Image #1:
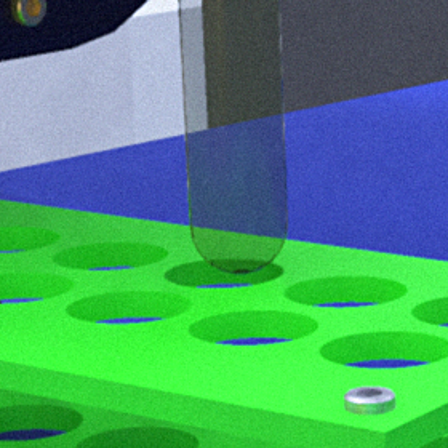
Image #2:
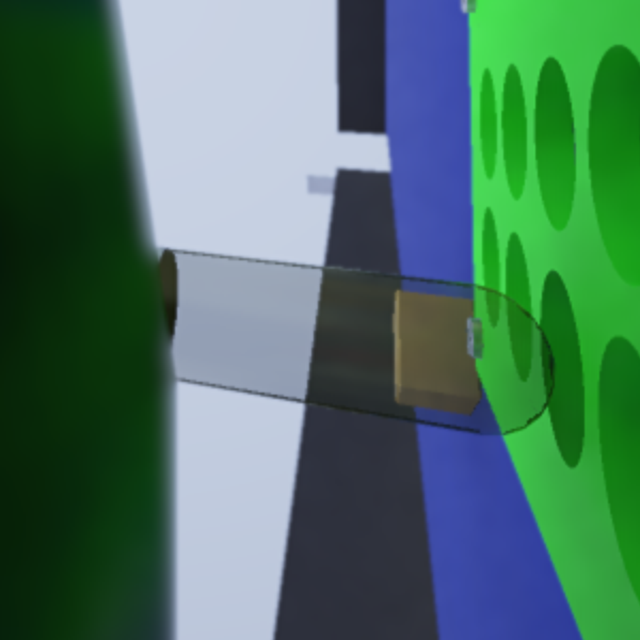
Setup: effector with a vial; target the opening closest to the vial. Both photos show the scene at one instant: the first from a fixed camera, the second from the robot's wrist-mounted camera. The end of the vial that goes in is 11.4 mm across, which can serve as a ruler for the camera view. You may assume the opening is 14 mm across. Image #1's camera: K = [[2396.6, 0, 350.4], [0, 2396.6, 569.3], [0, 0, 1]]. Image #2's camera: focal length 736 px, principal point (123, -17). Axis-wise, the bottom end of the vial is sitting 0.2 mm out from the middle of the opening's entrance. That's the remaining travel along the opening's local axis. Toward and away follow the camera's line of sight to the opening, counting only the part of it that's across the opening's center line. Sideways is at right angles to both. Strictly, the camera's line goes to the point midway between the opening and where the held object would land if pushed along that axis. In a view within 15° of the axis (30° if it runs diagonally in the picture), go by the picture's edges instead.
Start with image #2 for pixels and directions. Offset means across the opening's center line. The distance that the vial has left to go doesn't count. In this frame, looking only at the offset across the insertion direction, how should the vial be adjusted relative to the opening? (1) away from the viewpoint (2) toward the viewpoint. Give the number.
2
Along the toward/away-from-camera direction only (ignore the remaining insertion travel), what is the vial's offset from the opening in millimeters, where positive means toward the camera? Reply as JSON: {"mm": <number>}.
{"mm": -2.0}
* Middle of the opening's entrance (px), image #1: (223, 273)
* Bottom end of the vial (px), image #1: (241, 272)
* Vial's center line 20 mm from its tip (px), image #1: (233, 99)
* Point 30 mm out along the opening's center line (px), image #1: (211, 10)
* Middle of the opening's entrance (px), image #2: (560, 364)
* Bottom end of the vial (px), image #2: (552, 367)
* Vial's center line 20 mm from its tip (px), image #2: (300, 330)
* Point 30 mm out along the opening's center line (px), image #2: (188, 311)
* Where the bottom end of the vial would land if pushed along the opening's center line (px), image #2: (554, 367)
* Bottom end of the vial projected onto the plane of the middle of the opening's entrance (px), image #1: (241, 273)
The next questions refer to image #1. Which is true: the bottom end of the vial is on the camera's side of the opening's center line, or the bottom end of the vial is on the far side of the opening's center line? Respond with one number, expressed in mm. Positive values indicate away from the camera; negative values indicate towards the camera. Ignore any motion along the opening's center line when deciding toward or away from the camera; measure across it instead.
-0.4
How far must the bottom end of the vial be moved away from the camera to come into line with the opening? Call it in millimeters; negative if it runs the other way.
0.4
